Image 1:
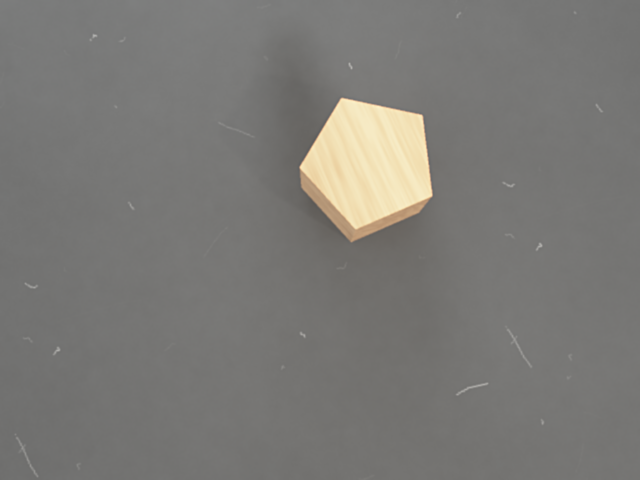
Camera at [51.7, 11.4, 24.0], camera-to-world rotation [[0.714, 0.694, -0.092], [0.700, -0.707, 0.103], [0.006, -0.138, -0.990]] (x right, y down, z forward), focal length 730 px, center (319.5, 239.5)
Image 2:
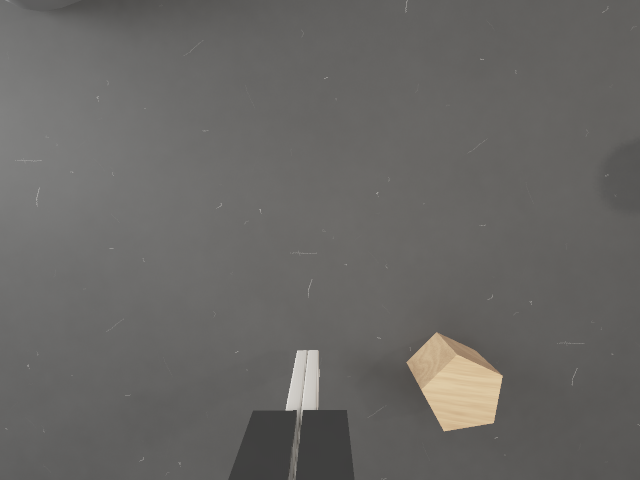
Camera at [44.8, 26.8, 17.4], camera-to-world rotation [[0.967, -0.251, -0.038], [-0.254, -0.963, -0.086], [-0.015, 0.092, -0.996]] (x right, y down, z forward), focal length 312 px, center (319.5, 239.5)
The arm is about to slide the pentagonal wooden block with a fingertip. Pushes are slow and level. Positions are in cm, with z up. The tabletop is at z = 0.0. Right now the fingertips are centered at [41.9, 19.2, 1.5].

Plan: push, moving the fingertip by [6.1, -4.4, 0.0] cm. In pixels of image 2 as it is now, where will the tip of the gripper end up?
[439, 410]

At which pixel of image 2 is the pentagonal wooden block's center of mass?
[452, 379]

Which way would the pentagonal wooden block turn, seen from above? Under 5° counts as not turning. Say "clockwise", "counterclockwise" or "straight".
counterclockwise
